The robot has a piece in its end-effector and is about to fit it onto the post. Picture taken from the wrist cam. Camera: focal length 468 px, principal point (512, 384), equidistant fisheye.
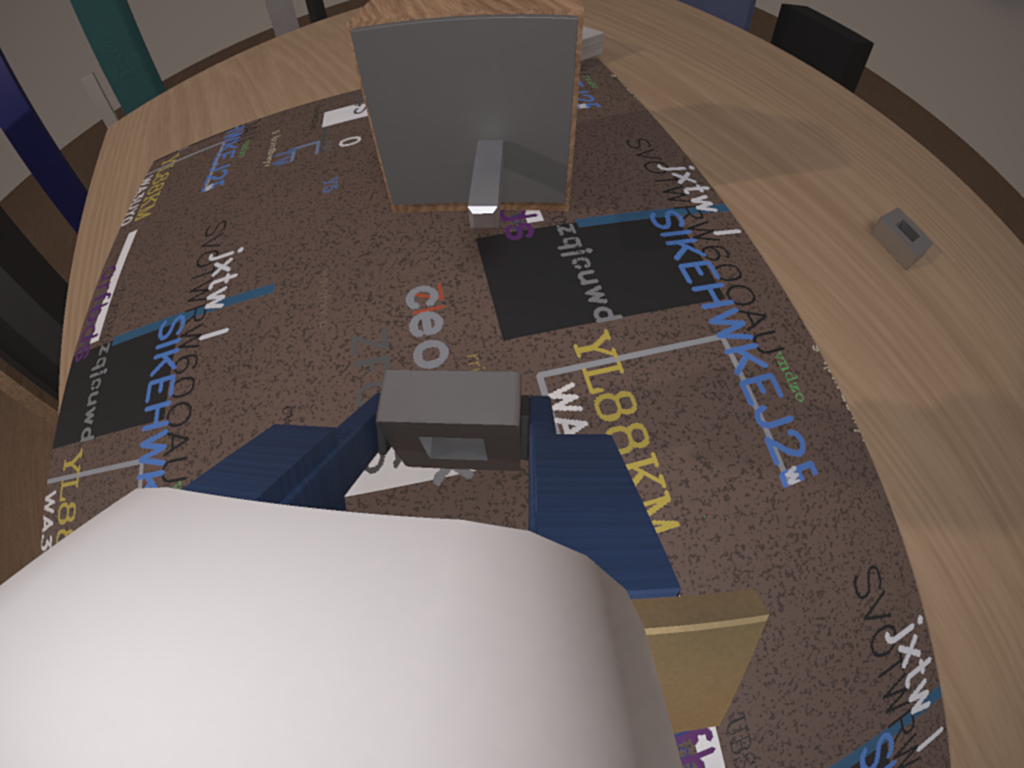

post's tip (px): (483, 220)
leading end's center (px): (458, 401)
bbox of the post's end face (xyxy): [472, 213, 493, 227]
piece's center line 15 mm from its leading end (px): (454, 446)
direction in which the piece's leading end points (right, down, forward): [0.03, -0.88, 0.47]
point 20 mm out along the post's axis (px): (479, 254)
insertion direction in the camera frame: [0.03, -0.88, 0.47]
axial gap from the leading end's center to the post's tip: 83.0 mm
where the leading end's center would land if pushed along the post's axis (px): (478, 218)

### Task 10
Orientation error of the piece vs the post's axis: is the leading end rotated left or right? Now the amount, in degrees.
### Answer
0°

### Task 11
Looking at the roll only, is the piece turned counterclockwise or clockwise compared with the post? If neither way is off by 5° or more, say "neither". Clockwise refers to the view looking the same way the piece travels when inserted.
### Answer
neither

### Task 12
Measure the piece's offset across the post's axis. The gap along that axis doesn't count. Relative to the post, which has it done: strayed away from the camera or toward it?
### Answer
toward

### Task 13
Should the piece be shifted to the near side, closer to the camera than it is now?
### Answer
No

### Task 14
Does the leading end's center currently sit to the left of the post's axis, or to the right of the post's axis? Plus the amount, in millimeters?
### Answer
left, 2.2 mm

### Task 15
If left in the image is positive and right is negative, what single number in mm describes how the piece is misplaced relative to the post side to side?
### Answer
+2.2 mm
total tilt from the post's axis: 0°
